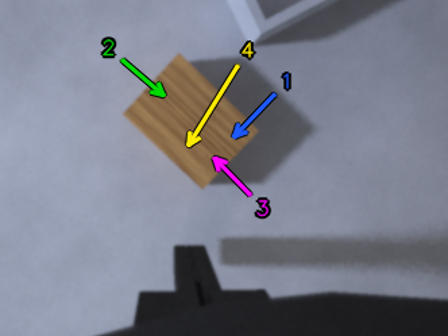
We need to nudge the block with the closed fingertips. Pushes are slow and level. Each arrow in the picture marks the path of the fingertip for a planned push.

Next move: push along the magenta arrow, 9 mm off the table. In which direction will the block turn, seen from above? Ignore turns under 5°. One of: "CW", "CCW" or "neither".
neither
